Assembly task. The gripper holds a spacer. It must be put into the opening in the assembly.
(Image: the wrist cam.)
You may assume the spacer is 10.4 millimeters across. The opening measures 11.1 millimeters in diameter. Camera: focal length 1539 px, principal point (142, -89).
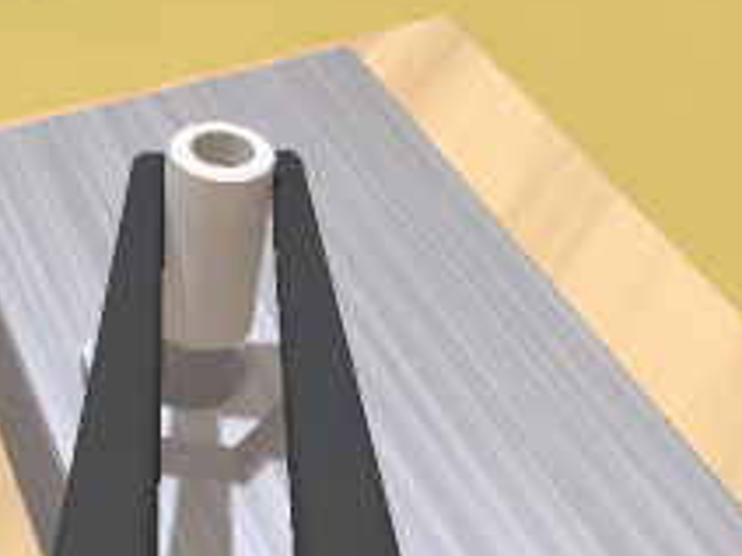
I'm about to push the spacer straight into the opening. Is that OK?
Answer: Not yet. Tilt the spacer's top 7.0° to the left and 5.8° toward the viewer, pivoting on its tip. Shift the spacer 0.13 cm to the left and 0.12 cm away from the viewer. Then push it straight in.
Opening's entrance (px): (191, 361)
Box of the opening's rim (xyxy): [138, 323, 243, 402]
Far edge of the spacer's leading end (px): (200, 285)
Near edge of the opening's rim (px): (192, 402)
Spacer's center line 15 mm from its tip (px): (217, 193)
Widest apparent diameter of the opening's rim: 106 px
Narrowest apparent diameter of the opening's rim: 78 px
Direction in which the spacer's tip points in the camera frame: [-0.08, 0.91, 0.40]
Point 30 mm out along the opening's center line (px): (183, 133)
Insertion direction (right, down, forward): [0.04, 0.87, 0.49]
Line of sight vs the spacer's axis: 52.0°
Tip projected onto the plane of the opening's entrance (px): (203, 369)
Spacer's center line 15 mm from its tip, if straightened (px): (199, 202)
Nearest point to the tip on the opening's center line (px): (189, 308)
